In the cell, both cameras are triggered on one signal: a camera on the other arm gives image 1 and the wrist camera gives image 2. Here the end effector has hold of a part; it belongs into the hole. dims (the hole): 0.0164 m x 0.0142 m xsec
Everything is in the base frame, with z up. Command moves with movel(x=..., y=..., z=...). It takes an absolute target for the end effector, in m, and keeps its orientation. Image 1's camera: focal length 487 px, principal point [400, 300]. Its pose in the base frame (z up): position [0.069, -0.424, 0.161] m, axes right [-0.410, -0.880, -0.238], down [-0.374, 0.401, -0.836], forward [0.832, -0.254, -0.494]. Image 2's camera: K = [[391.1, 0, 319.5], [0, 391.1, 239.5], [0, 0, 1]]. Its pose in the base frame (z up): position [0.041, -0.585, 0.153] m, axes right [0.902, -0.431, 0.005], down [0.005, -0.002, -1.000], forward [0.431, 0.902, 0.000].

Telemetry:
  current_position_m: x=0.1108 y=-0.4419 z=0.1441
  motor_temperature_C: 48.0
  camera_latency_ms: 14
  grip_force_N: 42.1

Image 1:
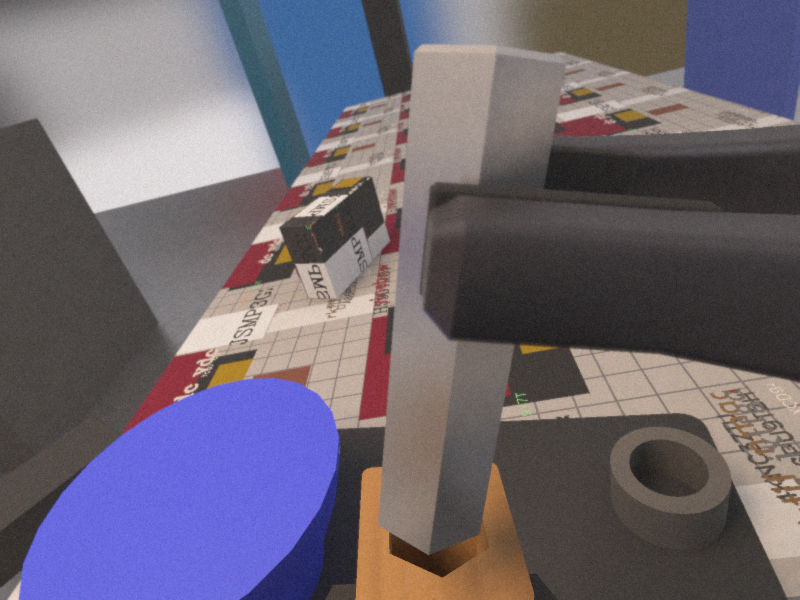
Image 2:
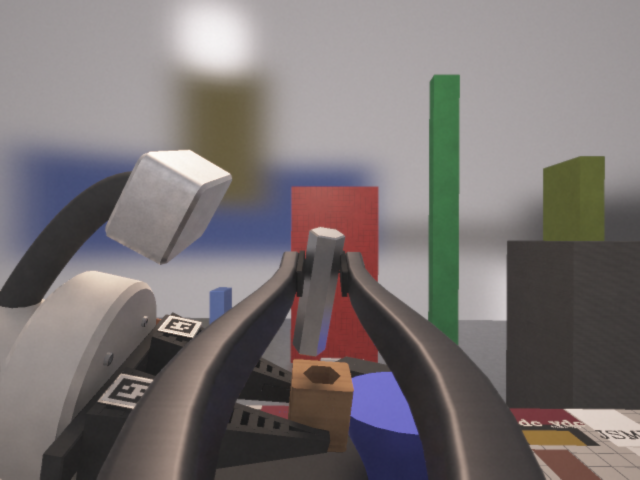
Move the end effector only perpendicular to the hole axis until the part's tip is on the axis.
movel(x=0.1164, y=-0.4459, z=0.1432)

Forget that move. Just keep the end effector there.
movel(x=0.1108, y=-0.4419, z=0.1441)
